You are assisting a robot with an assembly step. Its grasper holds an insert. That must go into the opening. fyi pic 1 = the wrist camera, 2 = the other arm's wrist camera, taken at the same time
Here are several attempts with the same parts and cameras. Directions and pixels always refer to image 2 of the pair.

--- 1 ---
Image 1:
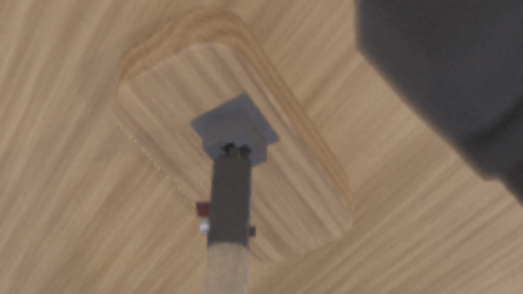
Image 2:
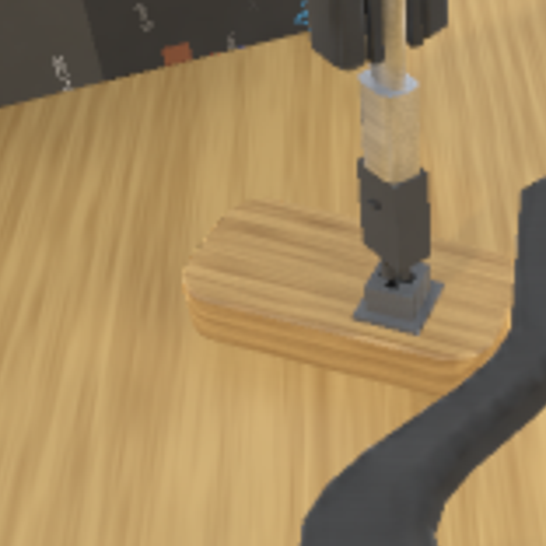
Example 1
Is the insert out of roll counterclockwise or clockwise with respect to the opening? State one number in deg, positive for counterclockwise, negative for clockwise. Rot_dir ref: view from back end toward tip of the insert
-31.1
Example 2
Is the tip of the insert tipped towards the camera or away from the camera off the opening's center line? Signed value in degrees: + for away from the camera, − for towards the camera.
-4.9
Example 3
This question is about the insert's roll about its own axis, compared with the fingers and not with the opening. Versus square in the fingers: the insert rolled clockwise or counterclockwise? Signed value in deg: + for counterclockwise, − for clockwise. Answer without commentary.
0.1
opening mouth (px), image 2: [397, 275]

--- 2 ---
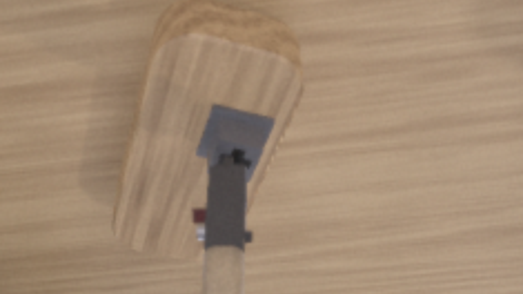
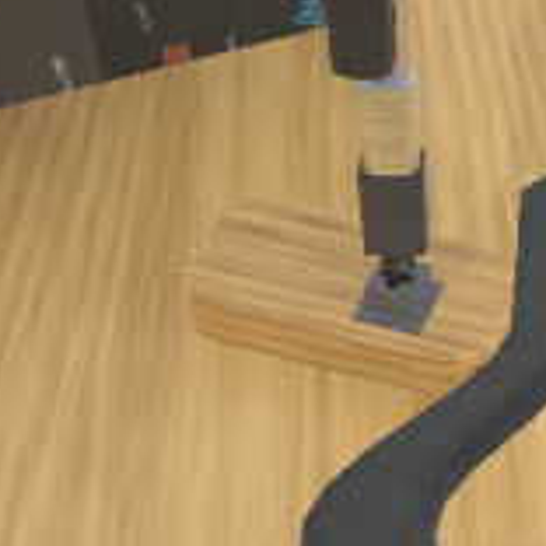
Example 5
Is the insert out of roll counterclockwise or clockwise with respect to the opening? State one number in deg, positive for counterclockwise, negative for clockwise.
18.2
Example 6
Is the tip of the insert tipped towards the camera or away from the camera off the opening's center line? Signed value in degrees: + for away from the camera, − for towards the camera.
-2.3
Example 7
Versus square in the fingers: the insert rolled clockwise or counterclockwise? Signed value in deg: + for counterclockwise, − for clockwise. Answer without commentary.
0.0
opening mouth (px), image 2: [397, 275]

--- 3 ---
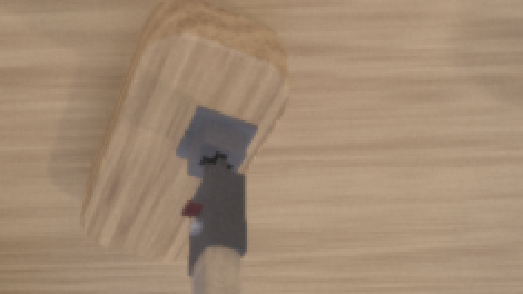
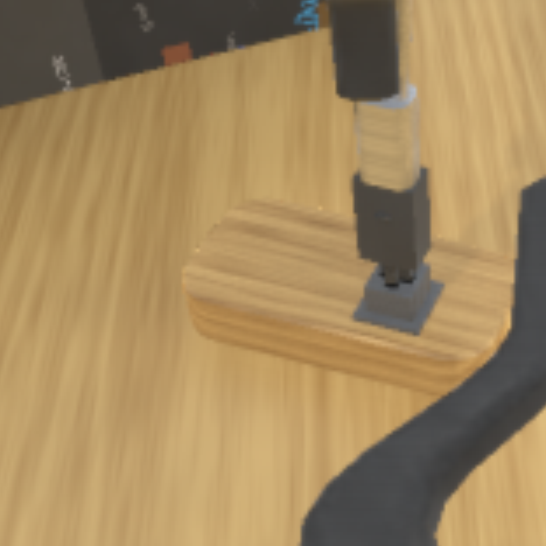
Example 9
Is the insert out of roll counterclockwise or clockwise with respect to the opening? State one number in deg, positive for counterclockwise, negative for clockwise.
0.0
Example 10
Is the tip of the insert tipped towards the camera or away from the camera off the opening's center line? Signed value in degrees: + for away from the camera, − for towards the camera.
-0.3
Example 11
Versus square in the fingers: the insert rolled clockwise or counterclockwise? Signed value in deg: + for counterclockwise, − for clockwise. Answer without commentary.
-24.8
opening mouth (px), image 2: [397, 275]

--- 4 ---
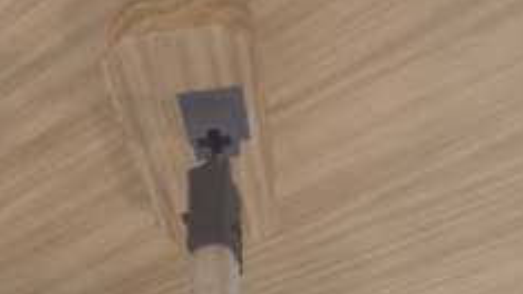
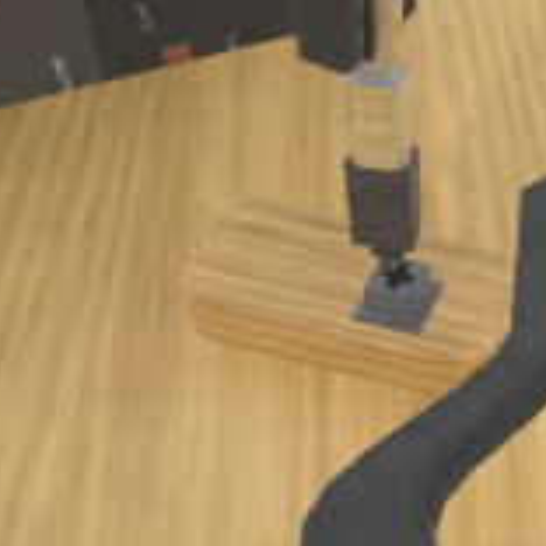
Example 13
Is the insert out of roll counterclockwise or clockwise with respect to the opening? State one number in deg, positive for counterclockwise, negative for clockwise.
9.0
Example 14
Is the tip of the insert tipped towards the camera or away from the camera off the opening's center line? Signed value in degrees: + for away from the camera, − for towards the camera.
0.0
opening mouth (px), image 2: [397, 275]

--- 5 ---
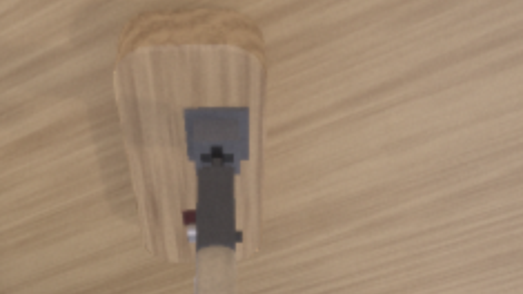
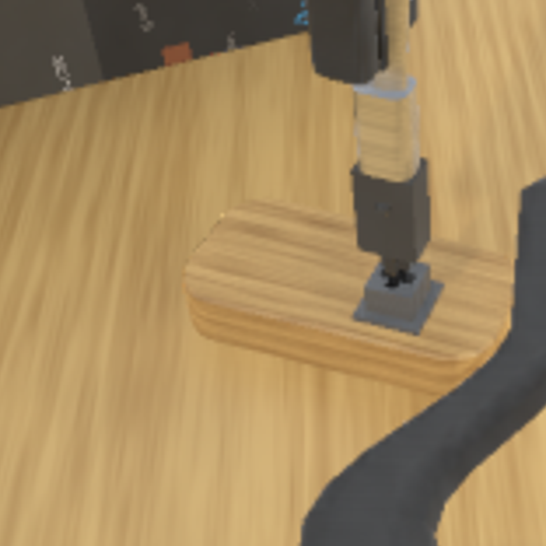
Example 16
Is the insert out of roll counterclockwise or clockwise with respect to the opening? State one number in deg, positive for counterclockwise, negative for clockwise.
0.0
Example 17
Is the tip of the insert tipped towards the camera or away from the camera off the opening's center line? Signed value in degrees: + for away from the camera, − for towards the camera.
0.0
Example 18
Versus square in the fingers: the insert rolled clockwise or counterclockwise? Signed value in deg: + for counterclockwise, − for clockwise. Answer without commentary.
0.0
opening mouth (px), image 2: [397, 275]
